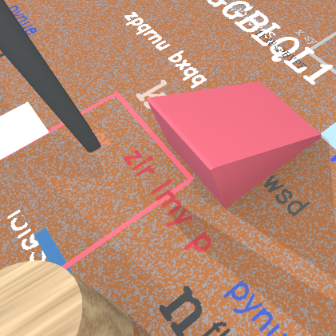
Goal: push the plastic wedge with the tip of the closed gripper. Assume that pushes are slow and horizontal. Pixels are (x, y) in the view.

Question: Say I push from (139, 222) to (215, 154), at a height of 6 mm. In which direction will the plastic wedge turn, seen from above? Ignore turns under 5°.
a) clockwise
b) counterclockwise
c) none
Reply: c
